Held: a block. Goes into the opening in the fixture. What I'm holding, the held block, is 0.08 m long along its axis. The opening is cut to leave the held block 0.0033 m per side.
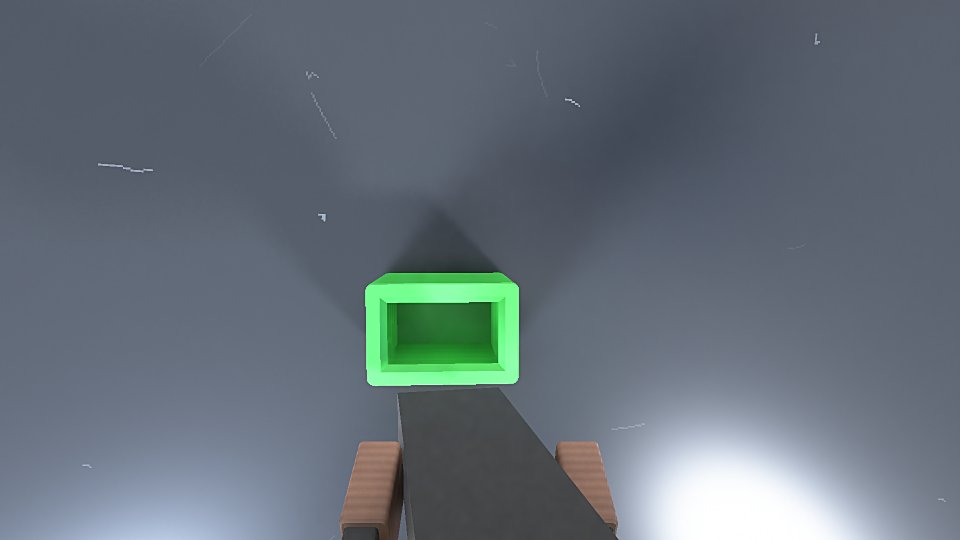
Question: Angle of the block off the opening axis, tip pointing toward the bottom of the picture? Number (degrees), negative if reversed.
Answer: 0

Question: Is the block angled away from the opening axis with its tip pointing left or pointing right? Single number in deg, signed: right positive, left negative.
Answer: -7

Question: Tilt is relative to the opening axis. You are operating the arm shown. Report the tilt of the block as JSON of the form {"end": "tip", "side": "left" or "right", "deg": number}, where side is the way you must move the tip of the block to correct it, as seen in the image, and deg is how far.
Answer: {"end": "tip", "side": "right", "deg": 7}

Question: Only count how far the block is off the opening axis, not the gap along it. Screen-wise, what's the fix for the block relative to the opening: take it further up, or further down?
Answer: Take it further up on the screen.

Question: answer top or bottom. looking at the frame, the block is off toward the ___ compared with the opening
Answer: bottom

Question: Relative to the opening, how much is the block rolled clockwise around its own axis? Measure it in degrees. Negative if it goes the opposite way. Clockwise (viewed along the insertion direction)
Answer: 0
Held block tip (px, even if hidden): (448, 411)
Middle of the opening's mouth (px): (443, 334)
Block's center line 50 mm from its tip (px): (482, 497)
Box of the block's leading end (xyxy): [400, 389, 495, 434]
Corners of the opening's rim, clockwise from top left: (386, 303), (499, 302), (499, 364), (386, 366)
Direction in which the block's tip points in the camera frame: [-0.18, -0.07, 0.98]
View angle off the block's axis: 20 degrees
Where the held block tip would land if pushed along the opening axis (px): (448, 392)
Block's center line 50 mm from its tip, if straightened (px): (448, 500)
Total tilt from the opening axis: 7 degrees
